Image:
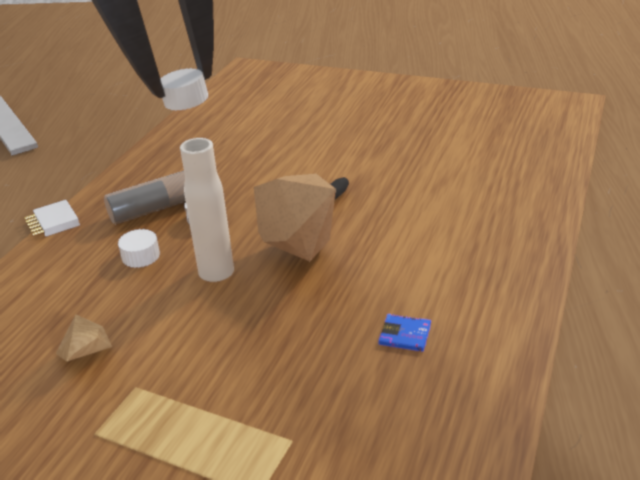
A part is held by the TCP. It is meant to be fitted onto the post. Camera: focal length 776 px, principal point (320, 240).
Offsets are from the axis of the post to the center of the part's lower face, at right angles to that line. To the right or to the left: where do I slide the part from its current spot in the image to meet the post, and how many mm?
To the right, 1 mm

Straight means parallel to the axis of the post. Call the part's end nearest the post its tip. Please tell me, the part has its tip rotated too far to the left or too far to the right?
Too far to the right.

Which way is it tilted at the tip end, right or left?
right

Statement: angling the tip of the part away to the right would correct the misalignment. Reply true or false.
false
